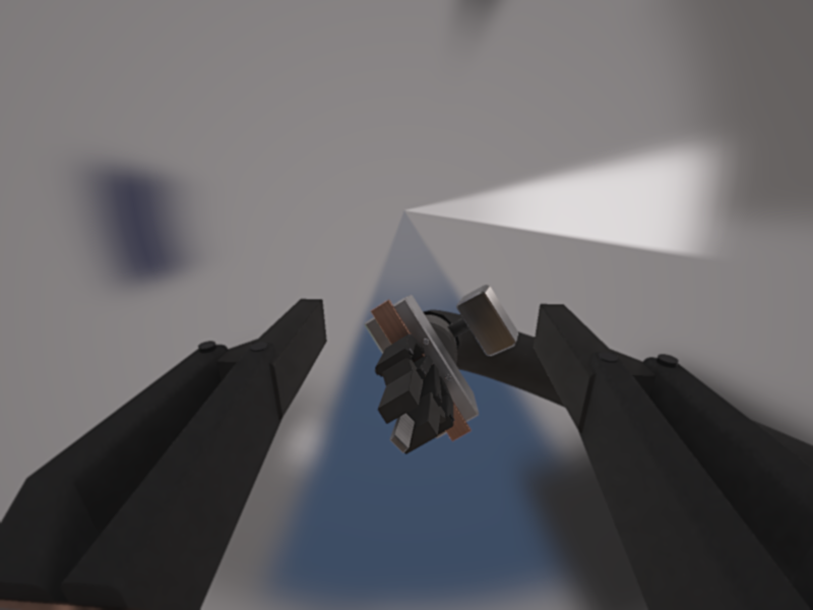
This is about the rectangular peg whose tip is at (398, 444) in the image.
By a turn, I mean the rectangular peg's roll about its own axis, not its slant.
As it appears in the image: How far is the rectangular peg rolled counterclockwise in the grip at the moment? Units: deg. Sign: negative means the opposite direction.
14
